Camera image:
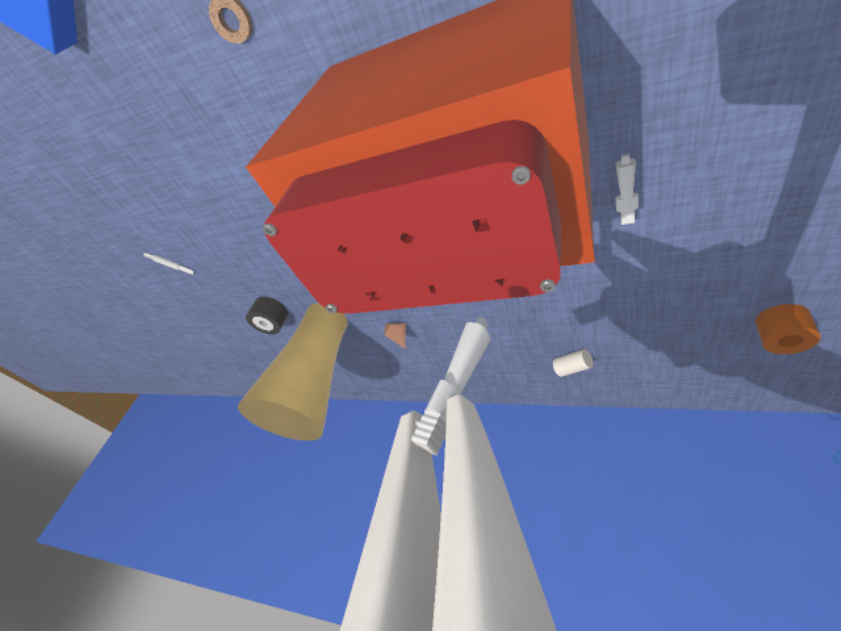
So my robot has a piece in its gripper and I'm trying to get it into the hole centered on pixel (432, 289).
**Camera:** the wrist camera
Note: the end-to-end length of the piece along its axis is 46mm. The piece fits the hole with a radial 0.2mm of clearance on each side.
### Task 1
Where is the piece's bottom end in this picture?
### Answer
(483, 321)
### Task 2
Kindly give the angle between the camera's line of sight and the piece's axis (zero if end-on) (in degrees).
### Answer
59°
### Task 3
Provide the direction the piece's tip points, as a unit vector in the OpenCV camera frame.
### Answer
[0.43, -0.77, 0.46]
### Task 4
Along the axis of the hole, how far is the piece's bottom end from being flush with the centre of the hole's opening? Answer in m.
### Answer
0.0272 m
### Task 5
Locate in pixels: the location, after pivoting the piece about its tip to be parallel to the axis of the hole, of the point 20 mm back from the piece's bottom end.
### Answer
(475, 371)
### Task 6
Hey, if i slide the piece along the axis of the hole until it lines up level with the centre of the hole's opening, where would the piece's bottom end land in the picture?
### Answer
(492, 265)
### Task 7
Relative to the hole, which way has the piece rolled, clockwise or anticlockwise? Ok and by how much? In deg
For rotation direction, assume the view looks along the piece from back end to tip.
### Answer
Can't tell exactly from this view: probably between 28° clockwise and 19° anticlockwise. A closer look or another angle would help.
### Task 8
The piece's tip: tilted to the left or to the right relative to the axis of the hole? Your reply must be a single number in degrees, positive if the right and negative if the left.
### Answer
+13
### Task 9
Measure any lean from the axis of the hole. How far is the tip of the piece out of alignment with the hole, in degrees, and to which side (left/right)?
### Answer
13 degrees, right
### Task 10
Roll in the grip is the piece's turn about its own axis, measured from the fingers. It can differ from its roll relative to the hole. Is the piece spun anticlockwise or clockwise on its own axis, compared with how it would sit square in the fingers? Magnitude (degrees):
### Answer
Can't tell exactly from this view: somewhere between 50° clockwise and 3° clockwise. A closer look or another angle would help.
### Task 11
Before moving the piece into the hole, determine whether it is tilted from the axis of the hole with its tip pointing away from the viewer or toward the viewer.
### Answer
toward
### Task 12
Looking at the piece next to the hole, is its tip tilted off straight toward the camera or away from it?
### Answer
Its tip is tilted off toward the camera.
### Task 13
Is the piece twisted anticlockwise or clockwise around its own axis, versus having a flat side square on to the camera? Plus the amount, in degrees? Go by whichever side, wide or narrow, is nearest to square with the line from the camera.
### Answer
Unclear from this view: somewhere between 20° anticlockwise and 67° anticlockwise. I'd look again from closer, or from another side.
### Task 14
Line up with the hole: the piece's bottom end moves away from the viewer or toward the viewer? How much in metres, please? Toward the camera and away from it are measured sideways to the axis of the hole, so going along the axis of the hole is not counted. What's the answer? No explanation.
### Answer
away, 0.0206 m
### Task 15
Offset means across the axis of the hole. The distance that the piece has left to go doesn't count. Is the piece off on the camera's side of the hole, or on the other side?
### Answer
the camera's side
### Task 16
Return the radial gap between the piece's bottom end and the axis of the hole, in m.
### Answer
0.0294 m
